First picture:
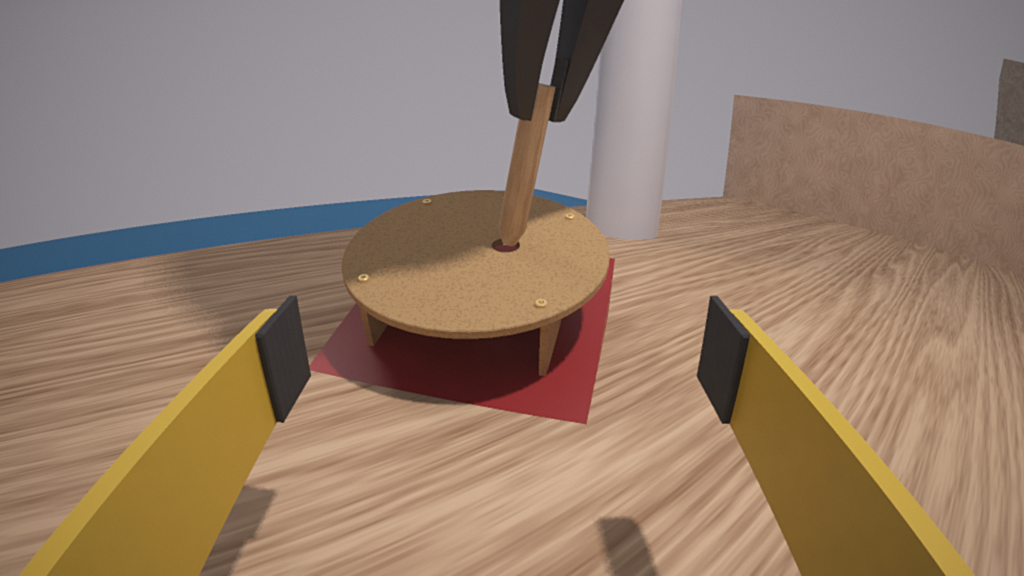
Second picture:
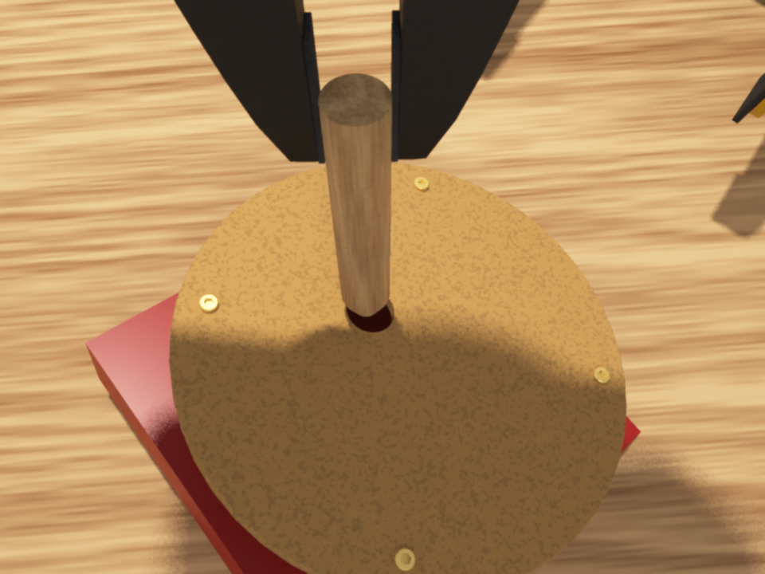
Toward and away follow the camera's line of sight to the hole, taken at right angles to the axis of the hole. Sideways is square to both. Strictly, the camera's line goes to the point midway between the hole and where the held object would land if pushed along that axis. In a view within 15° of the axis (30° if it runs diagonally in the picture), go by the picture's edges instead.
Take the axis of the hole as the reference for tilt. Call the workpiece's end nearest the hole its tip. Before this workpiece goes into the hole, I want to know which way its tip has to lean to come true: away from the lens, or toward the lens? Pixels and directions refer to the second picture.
Toward the lens
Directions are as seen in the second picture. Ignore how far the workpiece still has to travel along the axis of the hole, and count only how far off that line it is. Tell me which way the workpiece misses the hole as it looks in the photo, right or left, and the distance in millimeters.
Left, 1.5 millimeters
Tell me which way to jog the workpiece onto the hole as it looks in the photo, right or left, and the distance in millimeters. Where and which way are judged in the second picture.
Right, 1.5 millimeters
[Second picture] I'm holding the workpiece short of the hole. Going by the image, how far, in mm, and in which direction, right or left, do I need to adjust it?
1.5 mm, right
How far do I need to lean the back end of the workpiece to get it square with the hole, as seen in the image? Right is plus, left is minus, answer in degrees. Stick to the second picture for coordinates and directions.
12.4°
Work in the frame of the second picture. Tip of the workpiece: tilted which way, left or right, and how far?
12.4° to the right
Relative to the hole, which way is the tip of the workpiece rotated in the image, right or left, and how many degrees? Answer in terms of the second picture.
Right, 12.4 degrees
